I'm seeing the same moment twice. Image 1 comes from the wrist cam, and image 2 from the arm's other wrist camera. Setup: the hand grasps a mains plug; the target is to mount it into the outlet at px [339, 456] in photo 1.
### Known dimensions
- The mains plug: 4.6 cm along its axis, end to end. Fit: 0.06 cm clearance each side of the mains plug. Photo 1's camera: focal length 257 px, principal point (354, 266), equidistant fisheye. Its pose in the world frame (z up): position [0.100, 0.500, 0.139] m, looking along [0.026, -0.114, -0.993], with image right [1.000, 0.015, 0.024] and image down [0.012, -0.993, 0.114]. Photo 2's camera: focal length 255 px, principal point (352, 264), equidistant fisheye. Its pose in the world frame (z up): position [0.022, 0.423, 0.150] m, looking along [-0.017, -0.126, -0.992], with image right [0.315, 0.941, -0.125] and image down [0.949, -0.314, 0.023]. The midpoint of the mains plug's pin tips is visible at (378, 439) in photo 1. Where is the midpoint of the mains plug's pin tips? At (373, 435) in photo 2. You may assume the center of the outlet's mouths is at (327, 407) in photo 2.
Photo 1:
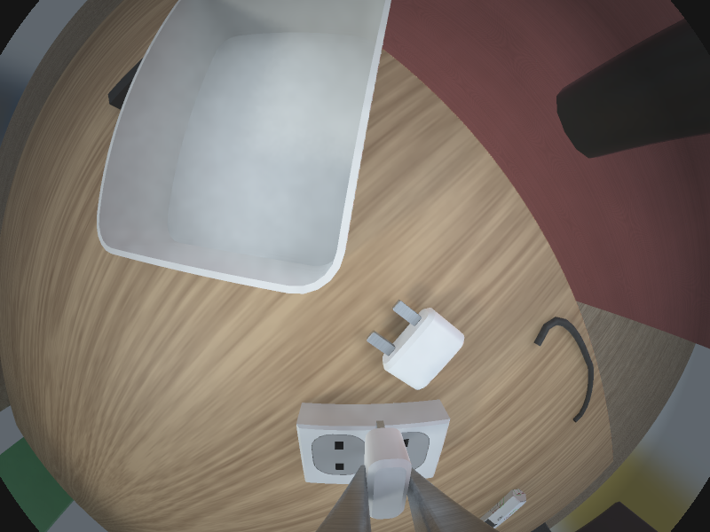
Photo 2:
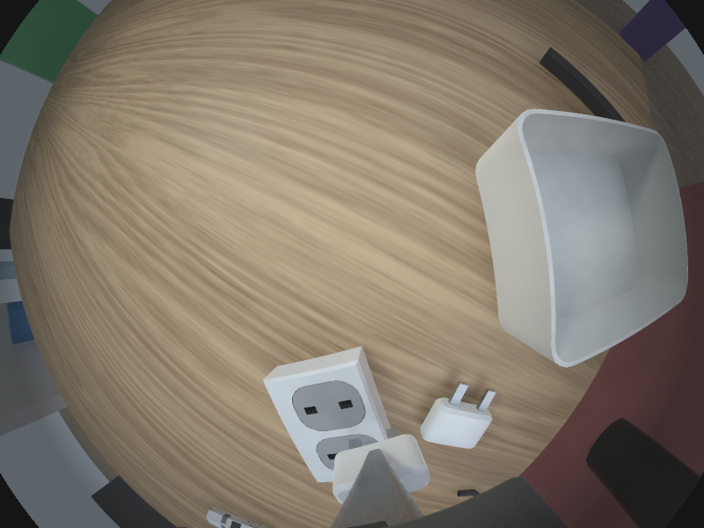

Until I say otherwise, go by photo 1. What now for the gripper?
Swing the mains plug's back end 9 degrees farther from the camera, pivoting on its leading end. Move the mains plug 23.8 mm left and 19.8 mm farther from the camera. Then guide it straight in.
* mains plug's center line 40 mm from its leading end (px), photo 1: (386, 487)
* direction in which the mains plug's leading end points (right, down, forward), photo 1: [-0.01, 0.04, 1.00]
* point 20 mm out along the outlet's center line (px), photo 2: (319, 427)
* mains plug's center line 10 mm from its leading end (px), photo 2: (375, 445)
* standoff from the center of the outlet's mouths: 4.9 mm
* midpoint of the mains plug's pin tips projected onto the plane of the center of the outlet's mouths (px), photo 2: (374, 430)
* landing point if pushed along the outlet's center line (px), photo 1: (377, 434)
